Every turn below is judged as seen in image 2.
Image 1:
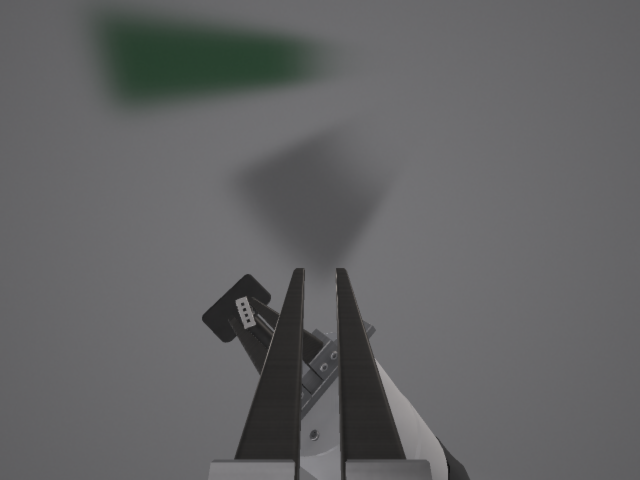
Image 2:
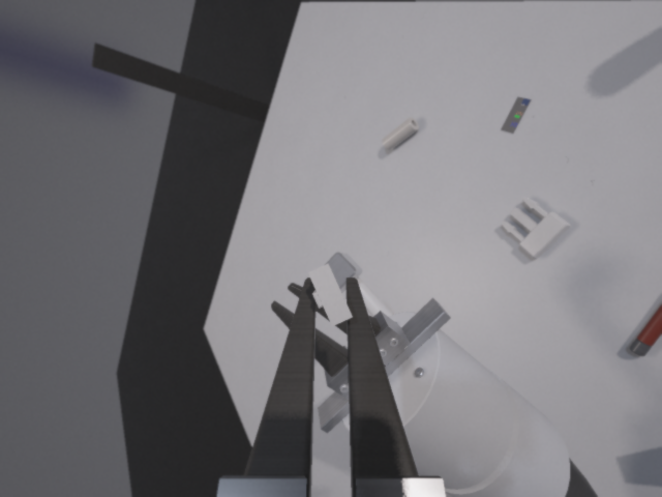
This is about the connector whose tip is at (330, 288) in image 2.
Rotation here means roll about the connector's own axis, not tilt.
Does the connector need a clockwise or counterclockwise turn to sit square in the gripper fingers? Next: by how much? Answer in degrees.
24° clockwise

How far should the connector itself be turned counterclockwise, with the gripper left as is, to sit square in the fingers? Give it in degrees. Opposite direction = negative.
-24
